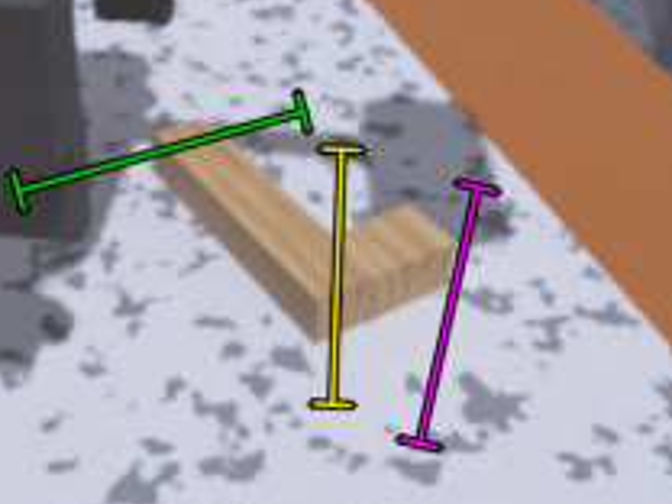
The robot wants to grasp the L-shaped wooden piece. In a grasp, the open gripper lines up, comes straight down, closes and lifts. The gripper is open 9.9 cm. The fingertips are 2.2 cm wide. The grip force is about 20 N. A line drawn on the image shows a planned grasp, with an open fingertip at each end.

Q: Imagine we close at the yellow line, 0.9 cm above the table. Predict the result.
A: It's held firmly, and lifts cleanly.
